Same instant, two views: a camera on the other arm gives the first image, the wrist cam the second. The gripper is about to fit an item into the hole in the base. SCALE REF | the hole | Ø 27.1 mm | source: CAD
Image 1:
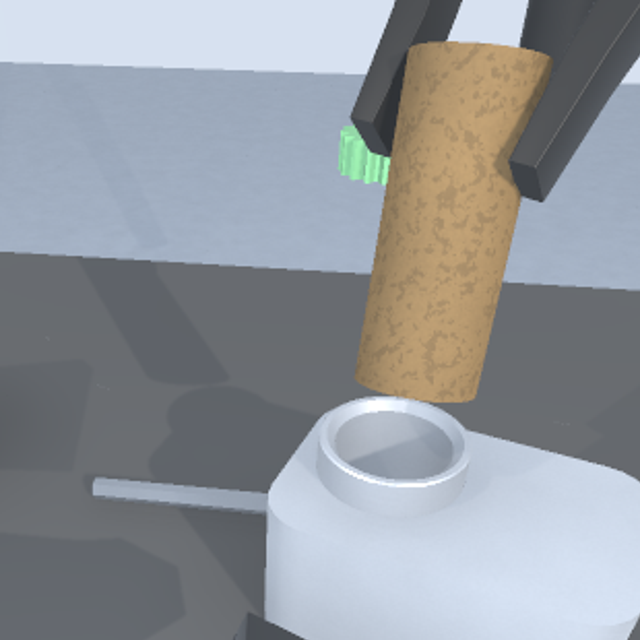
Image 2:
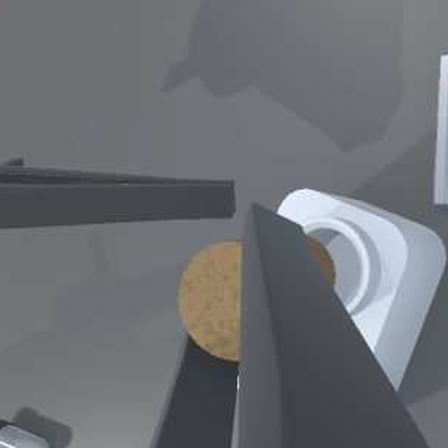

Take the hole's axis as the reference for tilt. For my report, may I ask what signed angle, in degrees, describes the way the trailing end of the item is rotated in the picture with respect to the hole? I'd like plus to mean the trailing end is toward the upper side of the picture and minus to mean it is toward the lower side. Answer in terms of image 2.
-5°

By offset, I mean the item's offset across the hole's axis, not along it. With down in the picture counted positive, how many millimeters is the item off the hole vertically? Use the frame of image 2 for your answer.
2.1 mm

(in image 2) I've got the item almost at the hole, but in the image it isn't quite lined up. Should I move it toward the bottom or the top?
top

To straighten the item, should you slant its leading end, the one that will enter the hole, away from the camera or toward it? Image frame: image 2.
toward

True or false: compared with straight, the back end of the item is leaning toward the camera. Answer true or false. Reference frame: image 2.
true

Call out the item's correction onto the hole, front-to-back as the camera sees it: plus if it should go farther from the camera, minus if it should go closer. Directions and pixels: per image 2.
-1.3 mm

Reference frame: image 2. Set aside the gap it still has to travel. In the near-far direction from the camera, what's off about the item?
It's too far from the camera.
